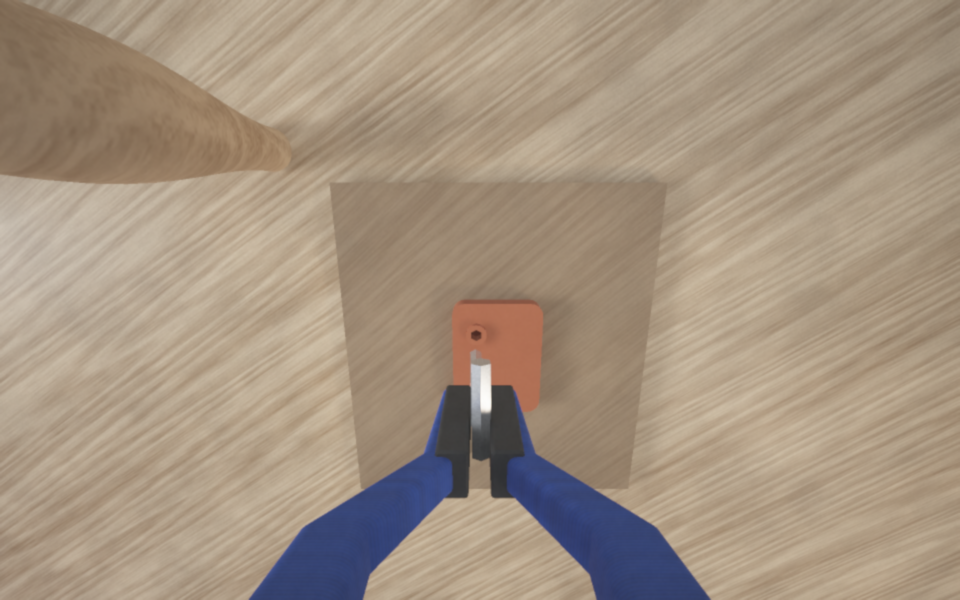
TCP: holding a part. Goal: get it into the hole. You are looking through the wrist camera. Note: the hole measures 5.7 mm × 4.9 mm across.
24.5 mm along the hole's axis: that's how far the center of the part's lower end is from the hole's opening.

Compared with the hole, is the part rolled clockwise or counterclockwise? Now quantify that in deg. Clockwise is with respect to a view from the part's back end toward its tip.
0°
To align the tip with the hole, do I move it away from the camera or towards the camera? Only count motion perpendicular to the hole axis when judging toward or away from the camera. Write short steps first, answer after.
Tip at [475, 354], hole at [476, 335]
Gap along the axis ≈ 24.5 mm
Pushed straight in, it lands at [476, 333]
Its miss has a component of 2.0 px towards the camera
Scale that way ≈ 2.04 px/mm
Offset = 2.0 / 2.04 = 1.0 mm
Answer: away
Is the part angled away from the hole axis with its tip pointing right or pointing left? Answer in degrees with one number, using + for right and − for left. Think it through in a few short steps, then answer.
Tip at [475, 354]
50 mm back along its center line: [479, 421]
If it were straight, that would be at [473, 429]
The difference has a component of 5.4 px right
At about 3.71 px/mm, that's 5.4 / 3.71 = 1.5 mm
Its back end leans asin(1.5 / 50) = 2° that way, so its tip points left
Answer: -2
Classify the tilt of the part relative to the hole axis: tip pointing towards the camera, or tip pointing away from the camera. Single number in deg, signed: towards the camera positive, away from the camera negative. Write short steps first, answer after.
If it were straight, the part would be seen about 23° from end-on
It's seen about 21° from end-on
Its back end leans 23 - 21 = 2° towards the camera, so its tip points away from the camera
Answer: -2
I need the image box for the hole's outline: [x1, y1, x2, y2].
[470, 330, 481, 340]
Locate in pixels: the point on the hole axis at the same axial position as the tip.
[475, 357]
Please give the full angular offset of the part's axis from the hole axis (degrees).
3
